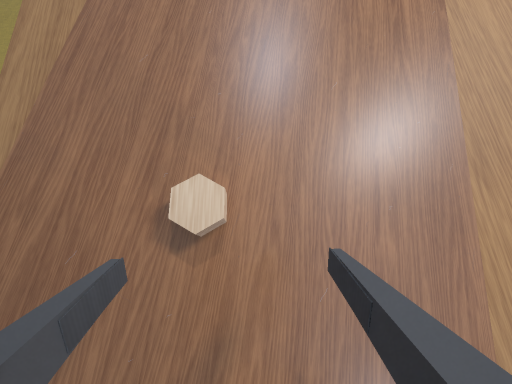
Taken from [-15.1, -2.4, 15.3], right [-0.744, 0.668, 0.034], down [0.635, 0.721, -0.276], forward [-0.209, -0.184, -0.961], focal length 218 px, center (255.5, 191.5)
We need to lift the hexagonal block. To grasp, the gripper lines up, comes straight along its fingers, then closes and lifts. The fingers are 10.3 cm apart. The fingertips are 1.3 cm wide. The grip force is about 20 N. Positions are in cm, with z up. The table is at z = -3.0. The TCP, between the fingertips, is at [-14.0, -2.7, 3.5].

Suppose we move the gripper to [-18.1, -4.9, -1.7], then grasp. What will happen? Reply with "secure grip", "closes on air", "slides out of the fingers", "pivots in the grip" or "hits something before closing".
hits something before closing

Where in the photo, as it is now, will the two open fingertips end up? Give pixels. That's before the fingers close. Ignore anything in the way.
[191, 207] and [320, 202]
